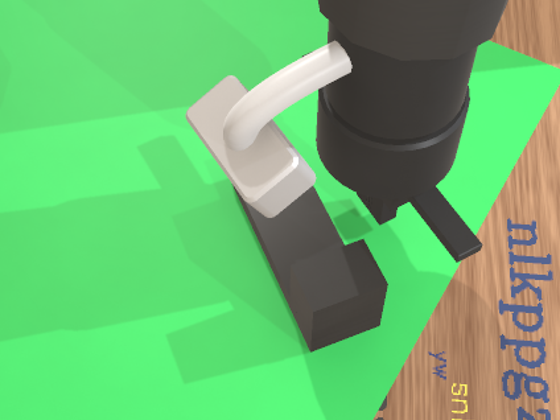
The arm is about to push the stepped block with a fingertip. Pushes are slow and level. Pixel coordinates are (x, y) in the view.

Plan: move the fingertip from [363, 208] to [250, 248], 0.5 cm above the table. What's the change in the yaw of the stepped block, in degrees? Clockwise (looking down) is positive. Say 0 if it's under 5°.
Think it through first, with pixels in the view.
In the view, it goes mostly left.
The center of mass is at [315, 262]. Projected to the push's height, it's at [315, 271].
The push's line passes above the center of mass.
Pushing left, above the center of mass, turns it counterclockwise.
Answer: -53
